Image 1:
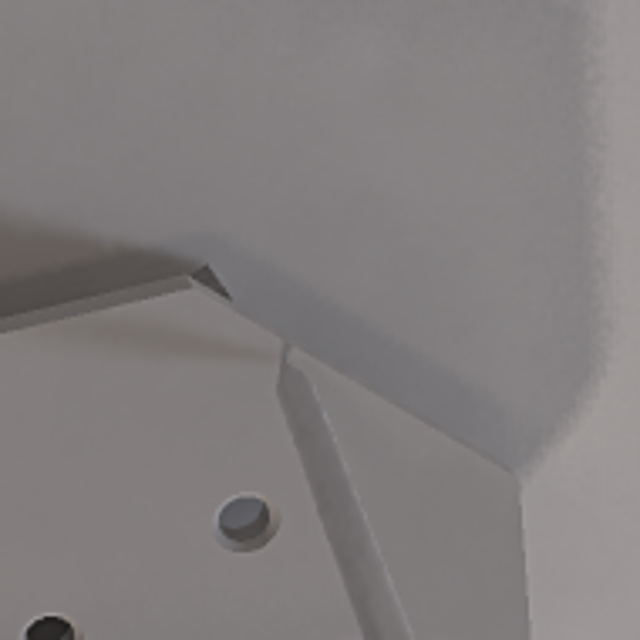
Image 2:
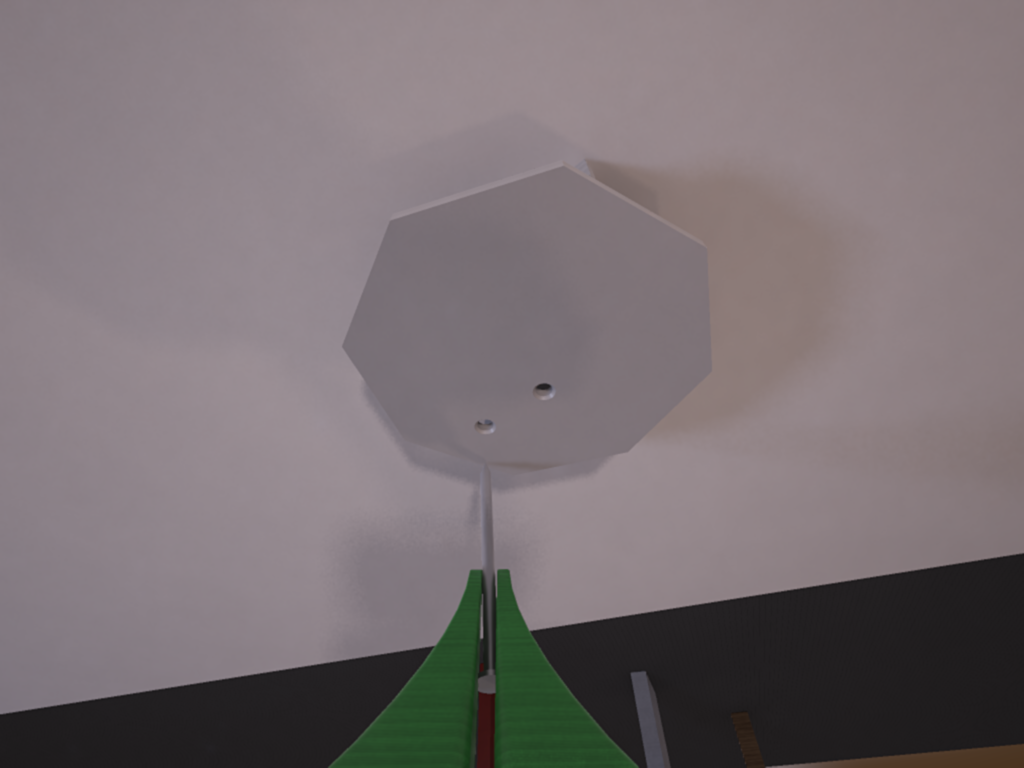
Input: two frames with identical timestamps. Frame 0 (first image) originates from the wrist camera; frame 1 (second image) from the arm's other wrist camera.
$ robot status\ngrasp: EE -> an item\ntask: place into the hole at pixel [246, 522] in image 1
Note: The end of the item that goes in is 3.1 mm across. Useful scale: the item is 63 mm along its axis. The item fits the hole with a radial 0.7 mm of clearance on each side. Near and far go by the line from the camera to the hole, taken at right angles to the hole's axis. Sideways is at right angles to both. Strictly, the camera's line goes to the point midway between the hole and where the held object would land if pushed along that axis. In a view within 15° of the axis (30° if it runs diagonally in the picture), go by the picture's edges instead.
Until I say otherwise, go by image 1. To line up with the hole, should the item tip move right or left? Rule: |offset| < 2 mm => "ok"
Left
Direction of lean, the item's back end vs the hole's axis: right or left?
Left
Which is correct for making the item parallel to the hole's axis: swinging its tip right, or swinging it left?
Left
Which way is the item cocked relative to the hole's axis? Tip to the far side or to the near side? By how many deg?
Near side, 5.8 degrees
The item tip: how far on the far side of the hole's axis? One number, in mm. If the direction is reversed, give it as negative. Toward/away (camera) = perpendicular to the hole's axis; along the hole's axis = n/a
-12.4
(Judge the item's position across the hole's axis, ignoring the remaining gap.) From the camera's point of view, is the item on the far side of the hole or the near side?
The near side
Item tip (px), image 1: [283, 360]
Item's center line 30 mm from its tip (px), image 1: [368, 585]
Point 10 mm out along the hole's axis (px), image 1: [277, 579]
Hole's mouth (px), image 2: [485, 426]
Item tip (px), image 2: [485, 463]
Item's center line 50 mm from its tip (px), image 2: [489, 619]
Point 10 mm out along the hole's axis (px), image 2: [484, 454]
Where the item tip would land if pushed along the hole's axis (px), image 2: [485, 463]
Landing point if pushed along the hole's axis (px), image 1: [283, 359]
